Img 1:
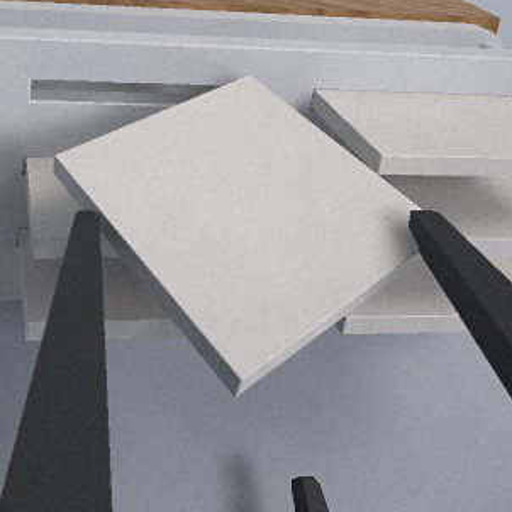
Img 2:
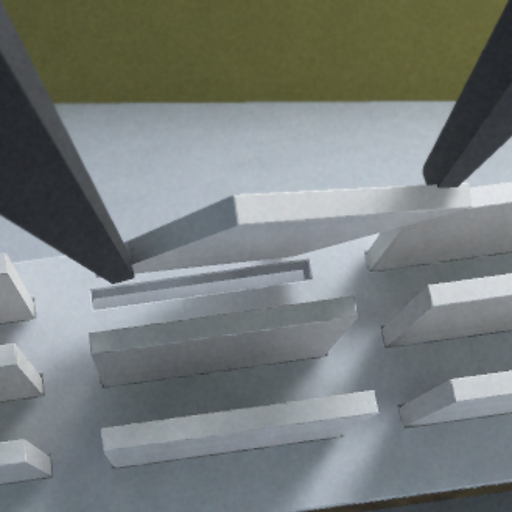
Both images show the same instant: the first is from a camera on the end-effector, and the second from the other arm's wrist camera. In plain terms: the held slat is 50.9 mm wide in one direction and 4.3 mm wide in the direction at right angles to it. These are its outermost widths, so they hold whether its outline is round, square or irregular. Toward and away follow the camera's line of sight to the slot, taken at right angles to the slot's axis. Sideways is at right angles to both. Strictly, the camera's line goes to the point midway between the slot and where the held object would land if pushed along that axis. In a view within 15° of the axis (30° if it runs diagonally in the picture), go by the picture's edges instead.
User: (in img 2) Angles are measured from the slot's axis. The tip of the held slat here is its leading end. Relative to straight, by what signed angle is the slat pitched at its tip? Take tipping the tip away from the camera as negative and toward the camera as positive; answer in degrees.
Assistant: -6°

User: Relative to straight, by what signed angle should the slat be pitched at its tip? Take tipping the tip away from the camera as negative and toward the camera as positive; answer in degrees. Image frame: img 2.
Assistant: +6°

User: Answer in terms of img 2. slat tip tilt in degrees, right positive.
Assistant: -31

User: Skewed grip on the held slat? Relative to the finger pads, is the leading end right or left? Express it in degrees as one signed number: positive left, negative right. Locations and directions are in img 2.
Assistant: +34

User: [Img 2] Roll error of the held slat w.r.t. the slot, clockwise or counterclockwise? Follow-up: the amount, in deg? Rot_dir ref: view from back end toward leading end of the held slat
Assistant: Counterclockwise, 5°

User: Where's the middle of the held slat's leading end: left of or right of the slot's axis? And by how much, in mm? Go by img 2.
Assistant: Left, 0.9 mm

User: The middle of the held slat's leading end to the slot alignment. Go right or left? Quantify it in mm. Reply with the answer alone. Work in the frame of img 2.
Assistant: Right, 0.9 mm

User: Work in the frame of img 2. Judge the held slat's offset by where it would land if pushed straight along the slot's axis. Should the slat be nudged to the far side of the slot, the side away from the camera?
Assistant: No

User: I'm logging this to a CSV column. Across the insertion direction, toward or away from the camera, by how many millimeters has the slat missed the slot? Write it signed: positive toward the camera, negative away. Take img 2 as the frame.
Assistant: -1.1

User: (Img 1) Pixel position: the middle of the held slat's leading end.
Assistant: [159, 118]

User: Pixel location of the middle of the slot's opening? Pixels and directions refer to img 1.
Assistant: [146, 94]

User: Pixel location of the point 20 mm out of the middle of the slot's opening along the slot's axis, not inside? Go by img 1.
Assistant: [168, 138]

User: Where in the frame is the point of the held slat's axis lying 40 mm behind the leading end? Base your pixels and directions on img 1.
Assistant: [314, 267]

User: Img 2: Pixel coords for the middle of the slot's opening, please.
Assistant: [200, 284]

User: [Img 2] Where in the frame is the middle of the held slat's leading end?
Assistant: [200, 256]

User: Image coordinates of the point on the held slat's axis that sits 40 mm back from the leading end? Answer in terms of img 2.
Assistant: [331, 213]

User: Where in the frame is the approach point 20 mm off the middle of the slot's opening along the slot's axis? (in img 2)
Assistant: [205, 251]

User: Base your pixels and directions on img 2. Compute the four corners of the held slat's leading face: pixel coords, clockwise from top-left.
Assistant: [92, 256], [289, 238], [292, 256], [95, 278]

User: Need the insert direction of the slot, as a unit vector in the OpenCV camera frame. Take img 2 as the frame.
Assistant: [0.03, 0.23, 0.97]

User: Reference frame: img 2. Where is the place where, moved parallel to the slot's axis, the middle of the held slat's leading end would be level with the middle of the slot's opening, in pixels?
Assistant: [197, 279]

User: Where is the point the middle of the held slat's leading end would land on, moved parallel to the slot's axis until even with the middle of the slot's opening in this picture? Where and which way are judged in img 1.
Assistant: [144, 88]
